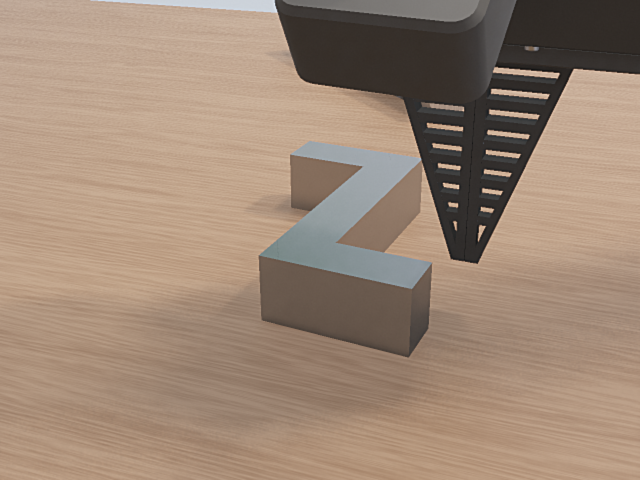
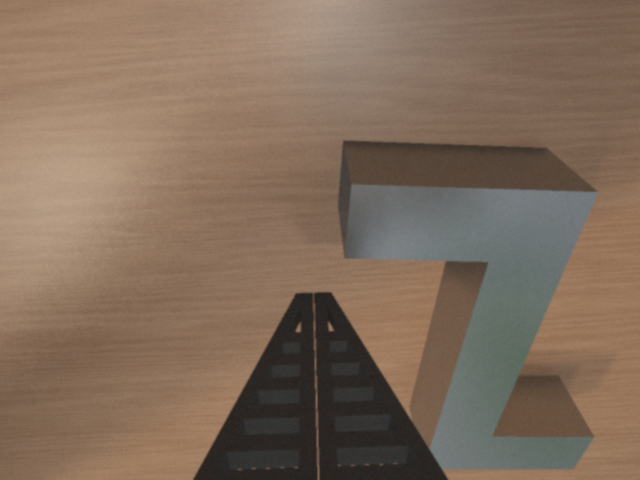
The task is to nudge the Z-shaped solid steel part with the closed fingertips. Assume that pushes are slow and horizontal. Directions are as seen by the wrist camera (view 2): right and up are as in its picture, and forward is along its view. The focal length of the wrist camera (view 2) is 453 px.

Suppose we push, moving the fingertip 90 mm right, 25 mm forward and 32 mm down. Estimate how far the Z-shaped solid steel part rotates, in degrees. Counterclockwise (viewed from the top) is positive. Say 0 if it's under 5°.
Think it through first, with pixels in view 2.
The push goes from (313, 297) to (587, 385).
In view 2, it goes mostly right.
The center of mass is at (476, 330). Projected to the push's height, it's at (484, 348).
The push's line passes through the center of mass.
Pushing right, through the center of mass, slides it with almost no turn.
Answer: 0

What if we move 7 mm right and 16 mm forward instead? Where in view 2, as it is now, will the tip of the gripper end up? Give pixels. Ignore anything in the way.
(337, 291)
